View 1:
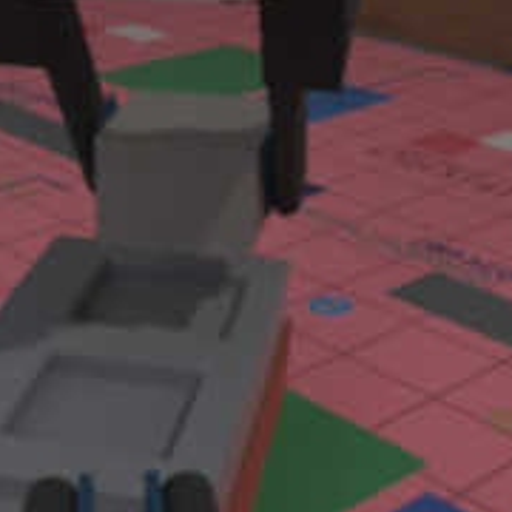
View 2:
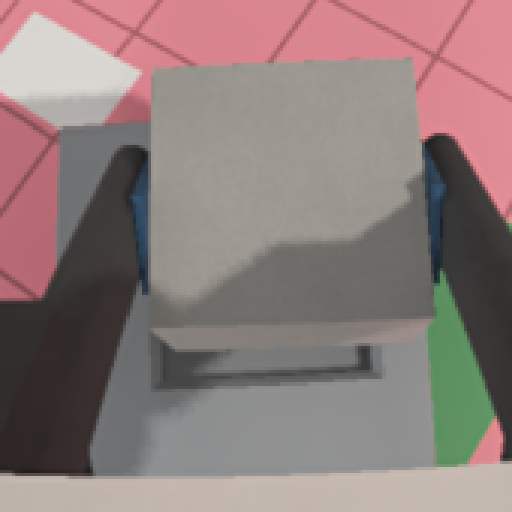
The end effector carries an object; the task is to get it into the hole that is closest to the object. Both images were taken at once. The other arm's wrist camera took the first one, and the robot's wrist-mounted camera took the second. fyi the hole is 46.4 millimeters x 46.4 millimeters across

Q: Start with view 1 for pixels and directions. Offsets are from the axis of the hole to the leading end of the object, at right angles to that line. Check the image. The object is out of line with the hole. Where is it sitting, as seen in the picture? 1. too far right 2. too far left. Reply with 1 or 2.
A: 1

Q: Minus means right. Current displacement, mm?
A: -6.6 mm

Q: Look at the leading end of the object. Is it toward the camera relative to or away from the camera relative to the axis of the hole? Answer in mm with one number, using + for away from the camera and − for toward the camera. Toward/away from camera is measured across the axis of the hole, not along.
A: 0.6

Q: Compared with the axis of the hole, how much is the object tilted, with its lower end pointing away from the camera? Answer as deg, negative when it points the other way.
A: 1

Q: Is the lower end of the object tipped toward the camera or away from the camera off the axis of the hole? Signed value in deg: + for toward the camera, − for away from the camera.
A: -1

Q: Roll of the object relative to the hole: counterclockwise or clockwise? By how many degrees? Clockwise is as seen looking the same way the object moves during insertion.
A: clockwise, 1°
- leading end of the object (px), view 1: [188, 222]
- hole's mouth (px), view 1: [163, 293]
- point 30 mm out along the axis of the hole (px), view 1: [167, 198]
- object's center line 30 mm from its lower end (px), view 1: [193, 118]
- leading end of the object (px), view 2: [289, 234]
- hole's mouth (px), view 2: [261, 271]
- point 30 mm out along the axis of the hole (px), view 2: [254, 235]
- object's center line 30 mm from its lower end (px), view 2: [286, 187]
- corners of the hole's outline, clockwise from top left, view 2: [156, 177], [358, 166], [374, 370], [159, 380]
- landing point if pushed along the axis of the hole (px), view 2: [290, 261]
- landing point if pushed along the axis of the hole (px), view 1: [184, 293]

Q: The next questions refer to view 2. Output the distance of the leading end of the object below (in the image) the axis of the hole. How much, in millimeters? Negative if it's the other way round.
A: -2.2
